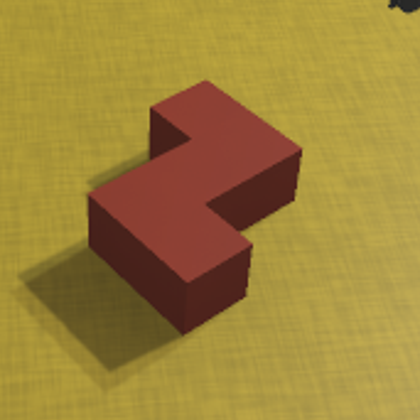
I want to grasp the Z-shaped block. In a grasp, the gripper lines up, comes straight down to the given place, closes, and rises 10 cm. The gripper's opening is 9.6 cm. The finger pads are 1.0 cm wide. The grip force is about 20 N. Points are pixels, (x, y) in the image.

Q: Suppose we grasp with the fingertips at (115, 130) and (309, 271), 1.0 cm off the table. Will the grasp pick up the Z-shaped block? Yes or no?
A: Yes
